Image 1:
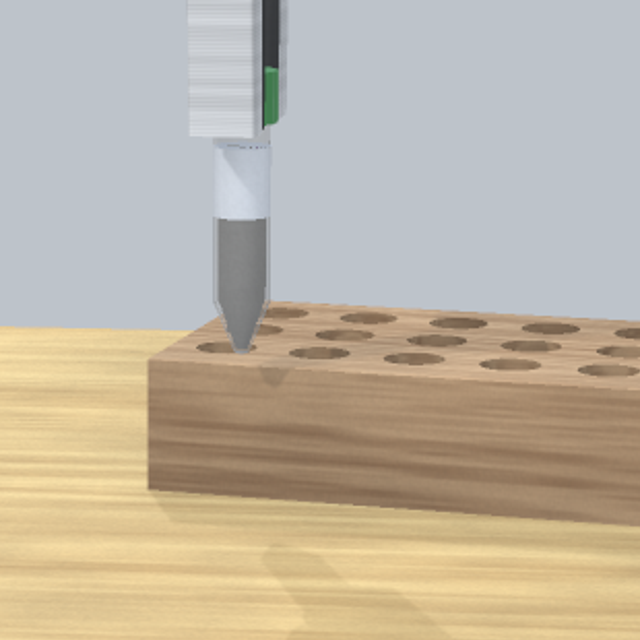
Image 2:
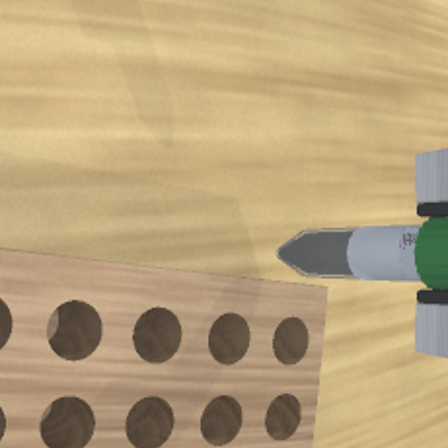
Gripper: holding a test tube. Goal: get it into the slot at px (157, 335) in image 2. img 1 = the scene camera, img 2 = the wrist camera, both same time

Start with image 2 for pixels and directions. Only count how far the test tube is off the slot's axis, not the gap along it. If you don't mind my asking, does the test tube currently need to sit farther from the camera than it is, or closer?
closer
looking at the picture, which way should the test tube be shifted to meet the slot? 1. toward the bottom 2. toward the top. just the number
1
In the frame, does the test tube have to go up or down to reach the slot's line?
It has to go down in the frame.
